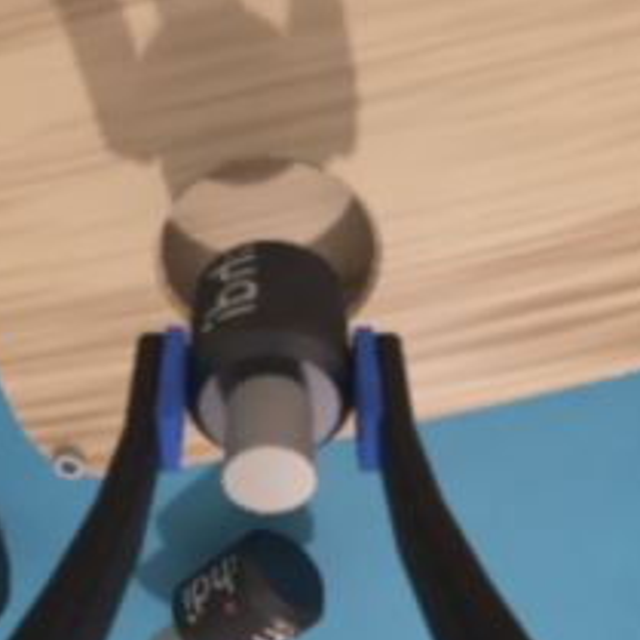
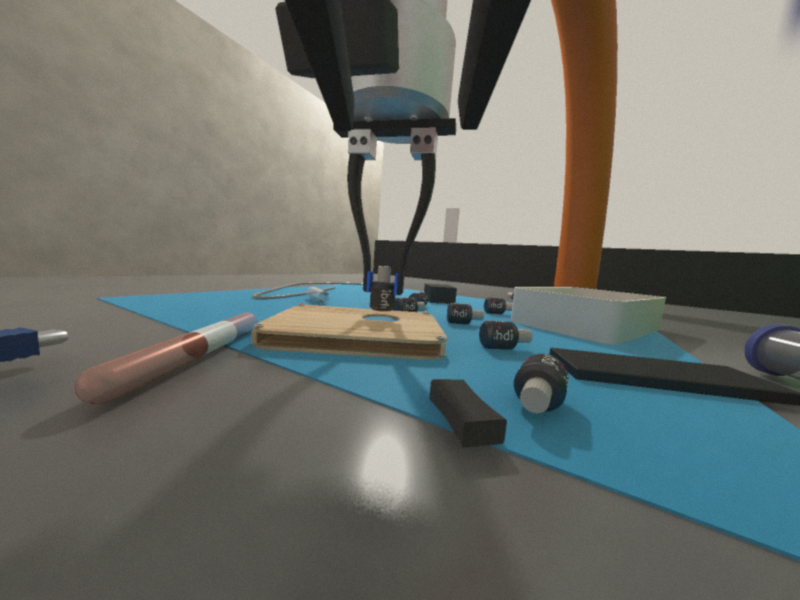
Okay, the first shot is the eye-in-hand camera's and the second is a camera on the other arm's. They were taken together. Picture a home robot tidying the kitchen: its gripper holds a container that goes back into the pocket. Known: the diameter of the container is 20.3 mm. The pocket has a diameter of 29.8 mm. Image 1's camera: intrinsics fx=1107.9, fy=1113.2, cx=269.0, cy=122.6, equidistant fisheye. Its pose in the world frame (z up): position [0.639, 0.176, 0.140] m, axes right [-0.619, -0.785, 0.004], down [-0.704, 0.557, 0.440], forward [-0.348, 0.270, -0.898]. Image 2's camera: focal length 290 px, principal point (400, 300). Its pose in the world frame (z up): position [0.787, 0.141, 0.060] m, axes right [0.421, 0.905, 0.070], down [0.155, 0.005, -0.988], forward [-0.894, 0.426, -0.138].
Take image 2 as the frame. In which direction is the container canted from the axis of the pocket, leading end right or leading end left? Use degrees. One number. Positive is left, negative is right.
0
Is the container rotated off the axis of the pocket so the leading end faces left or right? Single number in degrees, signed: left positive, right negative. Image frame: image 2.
0
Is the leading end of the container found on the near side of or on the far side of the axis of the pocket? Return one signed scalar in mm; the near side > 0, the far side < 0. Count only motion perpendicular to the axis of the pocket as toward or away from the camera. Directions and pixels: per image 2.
-2.0
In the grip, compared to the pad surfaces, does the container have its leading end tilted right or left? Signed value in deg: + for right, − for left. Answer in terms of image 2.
0
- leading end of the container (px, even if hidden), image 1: (269, 296)
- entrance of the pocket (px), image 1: (267, 258)
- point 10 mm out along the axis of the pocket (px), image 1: (267, 300)
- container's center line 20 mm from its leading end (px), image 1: (269, 392)
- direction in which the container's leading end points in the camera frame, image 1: [0.00, -0.44, 0.90]
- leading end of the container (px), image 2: (381, 309)
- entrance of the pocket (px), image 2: (381, 317)
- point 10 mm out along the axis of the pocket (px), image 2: (381, 305)
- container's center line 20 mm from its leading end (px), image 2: (383, 285)
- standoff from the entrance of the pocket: 6.1 mm
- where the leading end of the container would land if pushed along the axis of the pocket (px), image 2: (381, 317)
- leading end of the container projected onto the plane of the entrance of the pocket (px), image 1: (269, 270)
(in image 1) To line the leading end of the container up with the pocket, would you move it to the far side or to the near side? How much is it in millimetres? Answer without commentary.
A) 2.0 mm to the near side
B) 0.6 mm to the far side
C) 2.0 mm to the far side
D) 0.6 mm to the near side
A
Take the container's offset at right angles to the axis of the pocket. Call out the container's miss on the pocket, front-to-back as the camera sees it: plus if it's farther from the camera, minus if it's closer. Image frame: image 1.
+2.0 mm
